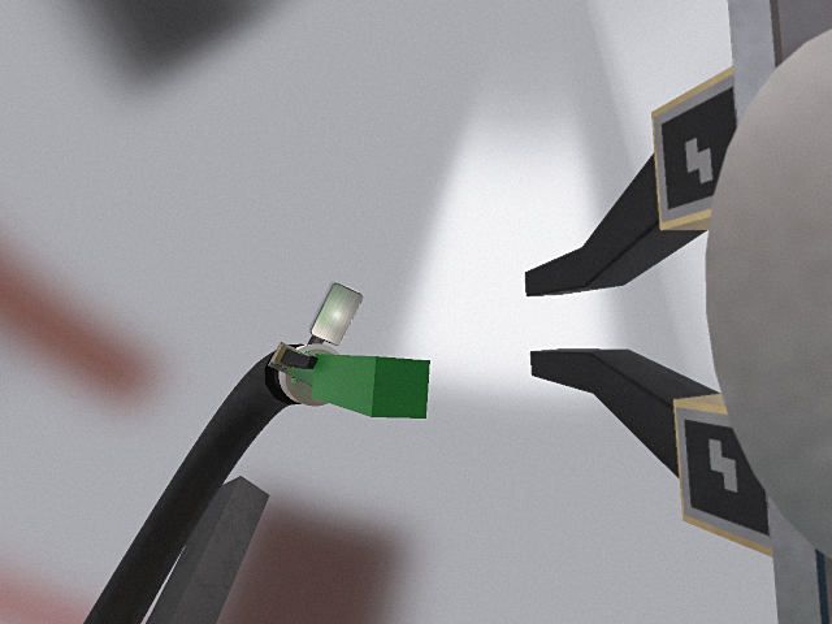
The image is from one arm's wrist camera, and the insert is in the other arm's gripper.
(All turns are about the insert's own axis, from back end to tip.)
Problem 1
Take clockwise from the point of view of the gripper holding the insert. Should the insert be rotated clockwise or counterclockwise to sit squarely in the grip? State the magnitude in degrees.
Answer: counterclockwise, 22°

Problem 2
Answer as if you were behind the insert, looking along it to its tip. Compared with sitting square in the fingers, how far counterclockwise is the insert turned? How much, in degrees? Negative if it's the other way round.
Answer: -22
